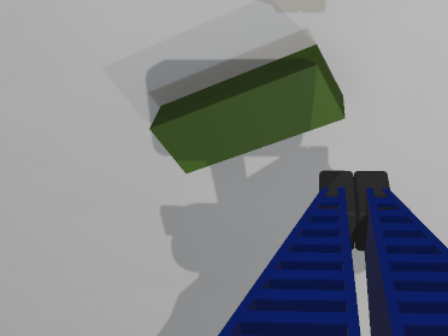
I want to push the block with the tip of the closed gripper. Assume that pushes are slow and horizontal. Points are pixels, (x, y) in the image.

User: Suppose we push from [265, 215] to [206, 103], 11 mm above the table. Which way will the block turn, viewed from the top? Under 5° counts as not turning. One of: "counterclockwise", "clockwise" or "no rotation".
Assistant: clockwise

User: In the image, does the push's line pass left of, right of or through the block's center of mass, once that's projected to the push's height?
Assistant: Left of it

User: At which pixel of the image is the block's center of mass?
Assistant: [248, 111]

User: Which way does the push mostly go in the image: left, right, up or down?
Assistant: up
